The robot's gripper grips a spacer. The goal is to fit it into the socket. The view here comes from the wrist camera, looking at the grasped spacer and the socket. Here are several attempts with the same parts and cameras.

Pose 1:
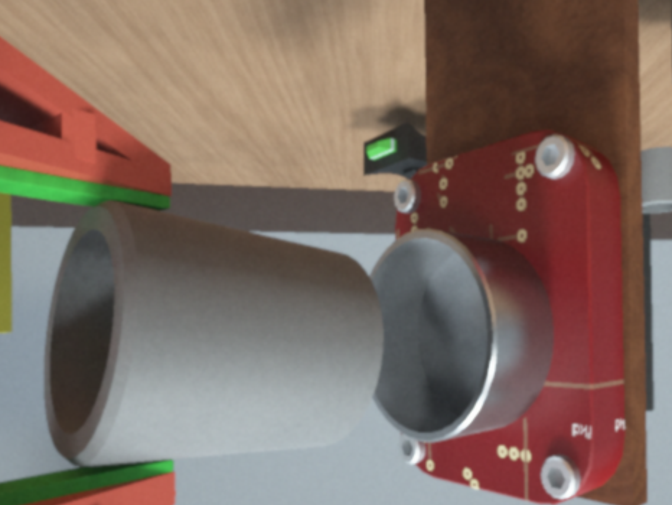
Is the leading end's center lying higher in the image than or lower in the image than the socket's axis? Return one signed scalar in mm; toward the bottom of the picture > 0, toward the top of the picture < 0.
1.3
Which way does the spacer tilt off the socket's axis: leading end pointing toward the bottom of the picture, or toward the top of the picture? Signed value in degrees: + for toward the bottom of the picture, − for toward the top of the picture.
6
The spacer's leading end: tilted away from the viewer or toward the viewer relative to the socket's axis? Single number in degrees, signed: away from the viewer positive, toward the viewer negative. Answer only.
3
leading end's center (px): (321, 347)
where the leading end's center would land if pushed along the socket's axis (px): (393, 344)

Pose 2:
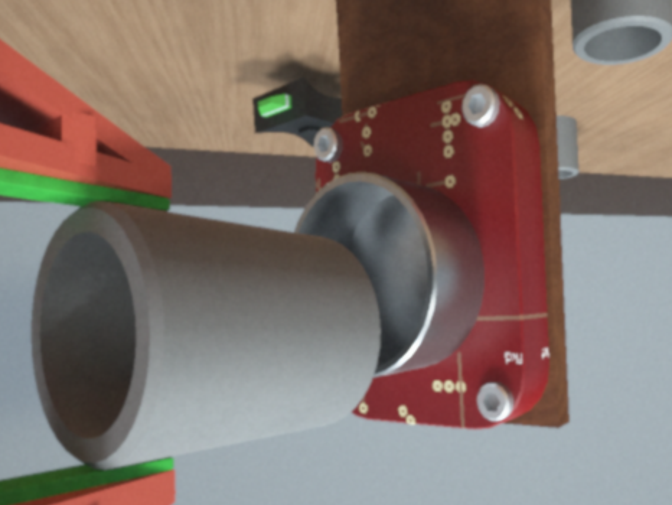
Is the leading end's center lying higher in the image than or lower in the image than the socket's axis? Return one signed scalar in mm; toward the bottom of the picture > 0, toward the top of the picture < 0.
8.3
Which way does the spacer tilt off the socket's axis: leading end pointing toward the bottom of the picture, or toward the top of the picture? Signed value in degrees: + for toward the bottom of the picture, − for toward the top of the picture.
3
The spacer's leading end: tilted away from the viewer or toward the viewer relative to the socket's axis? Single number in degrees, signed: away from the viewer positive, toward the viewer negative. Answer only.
-1
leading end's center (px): (310, 331)
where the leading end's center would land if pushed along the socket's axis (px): (355, 327)

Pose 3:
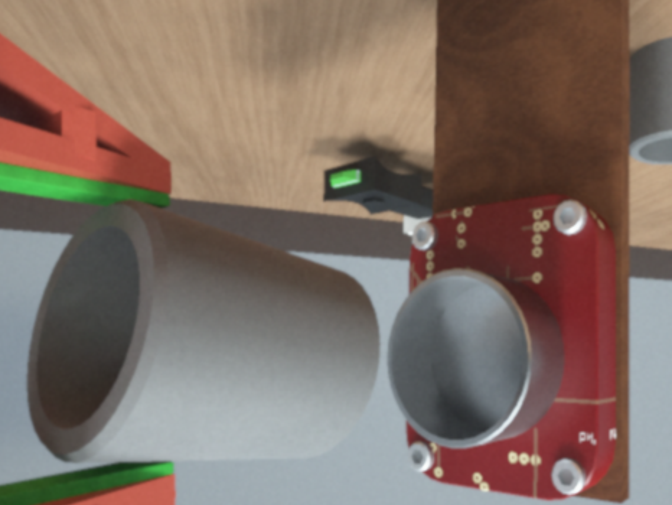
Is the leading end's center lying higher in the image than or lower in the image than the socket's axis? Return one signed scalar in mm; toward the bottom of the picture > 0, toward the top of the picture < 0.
0.4
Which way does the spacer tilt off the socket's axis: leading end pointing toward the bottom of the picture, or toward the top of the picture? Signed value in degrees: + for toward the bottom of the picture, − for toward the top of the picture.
8
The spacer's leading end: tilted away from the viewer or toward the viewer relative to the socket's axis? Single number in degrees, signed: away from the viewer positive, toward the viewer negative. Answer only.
0
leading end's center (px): (310, 360)
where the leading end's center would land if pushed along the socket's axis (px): (428, 359)

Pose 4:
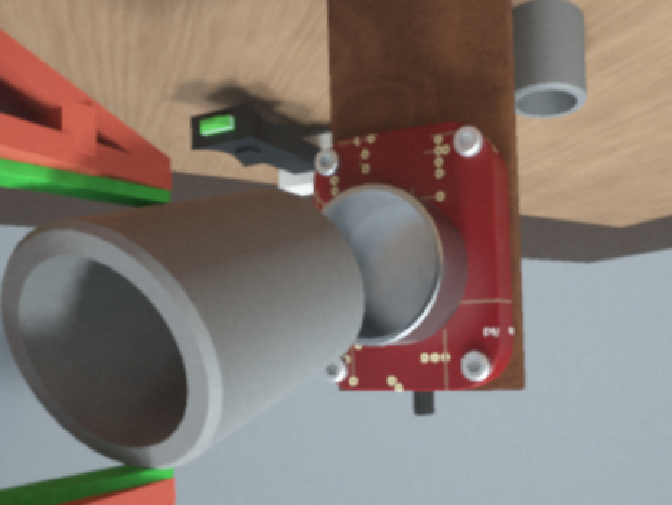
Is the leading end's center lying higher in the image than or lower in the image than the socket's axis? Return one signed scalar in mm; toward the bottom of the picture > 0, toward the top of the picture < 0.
5.7
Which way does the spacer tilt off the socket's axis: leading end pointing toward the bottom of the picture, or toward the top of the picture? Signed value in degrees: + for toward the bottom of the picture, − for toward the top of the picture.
-19
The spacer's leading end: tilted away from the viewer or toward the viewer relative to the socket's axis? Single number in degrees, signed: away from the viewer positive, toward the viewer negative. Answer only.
4
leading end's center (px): (280, 284)
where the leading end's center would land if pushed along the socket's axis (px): (383, 295)

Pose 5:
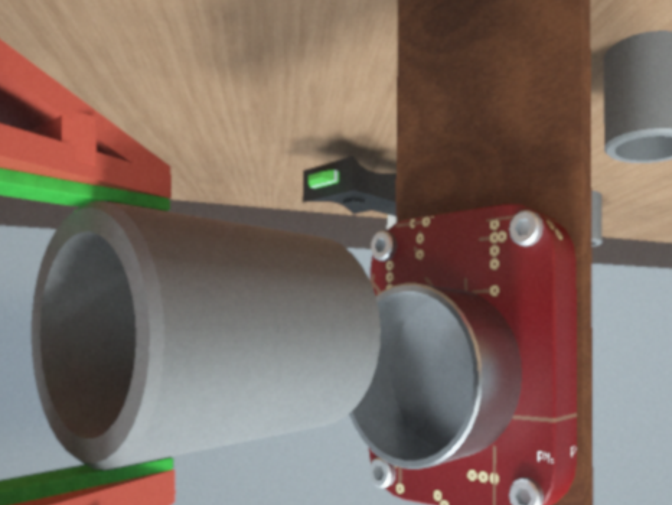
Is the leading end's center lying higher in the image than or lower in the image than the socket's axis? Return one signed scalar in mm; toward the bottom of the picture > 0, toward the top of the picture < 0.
-7.6
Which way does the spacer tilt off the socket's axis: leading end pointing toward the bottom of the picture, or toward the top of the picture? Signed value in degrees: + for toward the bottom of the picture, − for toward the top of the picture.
-2
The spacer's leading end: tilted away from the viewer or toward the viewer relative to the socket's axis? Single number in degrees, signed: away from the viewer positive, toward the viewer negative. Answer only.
1
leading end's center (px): (310, 331)
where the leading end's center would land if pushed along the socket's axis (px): (404, 333)

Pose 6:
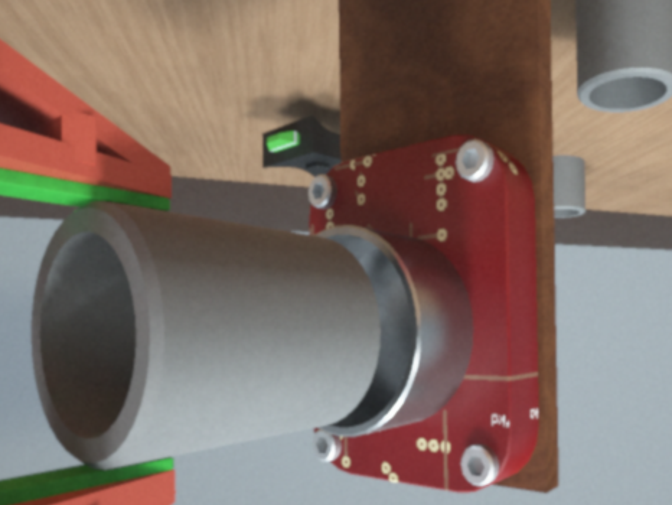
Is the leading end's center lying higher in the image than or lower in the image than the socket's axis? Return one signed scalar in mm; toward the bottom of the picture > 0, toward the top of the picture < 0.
0.0
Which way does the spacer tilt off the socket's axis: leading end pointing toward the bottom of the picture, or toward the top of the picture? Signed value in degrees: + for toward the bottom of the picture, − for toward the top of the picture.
0
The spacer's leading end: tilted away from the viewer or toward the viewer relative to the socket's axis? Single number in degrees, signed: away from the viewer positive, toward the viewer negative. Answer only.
0
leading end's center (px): (310, 331)
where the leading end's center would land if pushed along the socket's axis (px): (337, 330)

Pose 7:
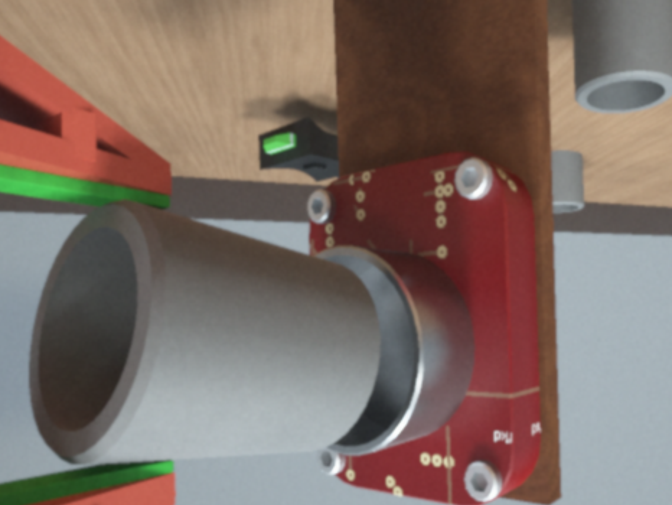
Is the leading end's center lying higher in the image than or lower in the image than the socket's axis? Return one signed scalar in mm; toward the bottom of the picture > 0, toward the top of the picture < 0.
0.1
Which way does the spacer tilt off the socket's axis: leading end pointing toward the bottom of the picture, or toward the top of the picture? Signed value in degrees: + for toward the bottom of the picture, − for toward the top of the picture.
10
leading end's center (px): (310, 354)
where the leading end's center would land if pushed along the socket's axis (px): (342, 351)

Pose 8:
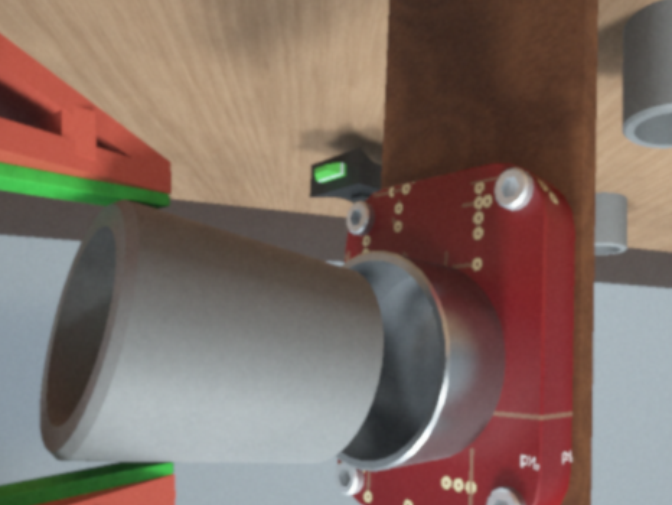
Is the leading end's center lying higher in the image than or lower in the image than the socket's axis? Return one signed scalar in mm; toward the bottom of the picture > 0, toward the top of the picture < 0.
0.6
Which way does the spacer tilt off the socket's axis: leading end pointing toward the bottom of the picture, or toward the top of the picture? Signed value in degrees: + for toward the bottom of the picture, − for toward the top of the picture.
7
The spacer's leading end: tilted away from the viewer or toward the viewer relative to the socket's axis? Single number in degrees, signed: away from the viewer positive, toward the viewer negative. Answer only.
-6
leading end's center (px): (322, 362)
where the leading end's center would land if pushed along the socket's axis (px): (356, 363)
